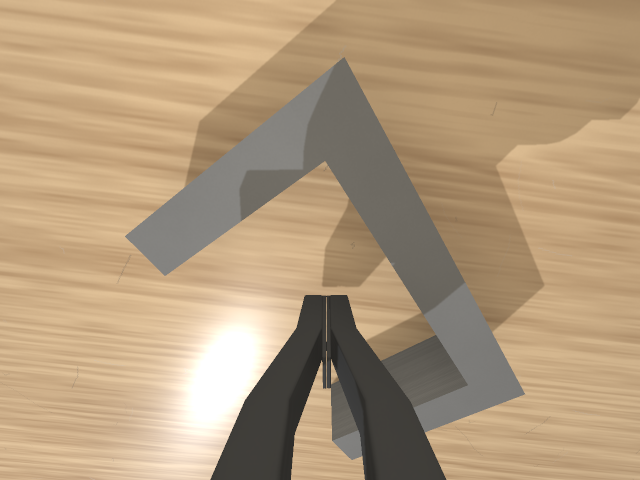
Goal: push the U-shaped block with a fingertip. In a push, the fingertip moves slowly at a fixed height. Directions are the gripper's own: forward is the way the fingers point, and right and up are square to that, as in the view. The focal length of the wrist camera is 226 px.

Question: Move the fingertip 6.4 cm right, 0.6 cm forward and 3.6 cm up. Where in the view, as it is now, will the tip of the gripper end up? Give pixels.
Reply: (467, 242)

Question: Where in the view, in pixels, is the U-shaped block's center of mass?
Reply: (372, 287)

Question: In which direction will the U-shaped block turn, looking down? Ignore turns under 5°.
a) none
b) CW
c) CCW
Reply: a
